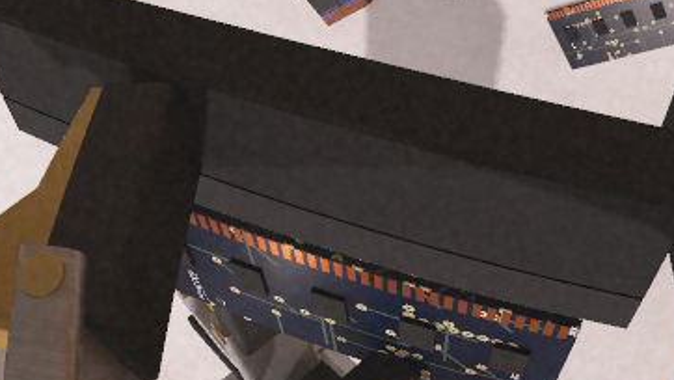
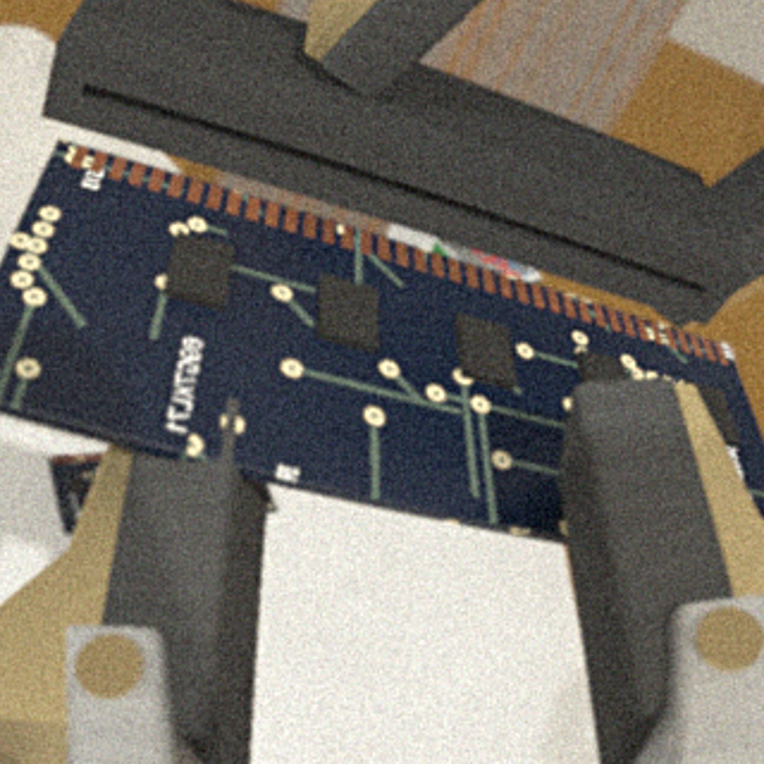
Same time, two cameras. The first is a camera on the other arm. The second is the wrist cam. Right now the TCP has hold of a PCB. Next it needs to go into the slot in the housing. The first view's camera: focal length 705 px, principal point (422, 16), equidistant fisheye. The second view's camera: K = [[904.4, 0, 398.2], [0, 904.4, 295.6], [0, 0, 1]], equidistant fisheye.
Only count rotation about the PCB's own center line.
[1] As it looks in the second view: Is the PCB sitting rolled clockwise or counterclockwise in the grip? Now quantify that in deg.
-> 25° clockwise

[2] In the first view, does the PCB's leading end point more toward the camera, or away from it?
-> Toward
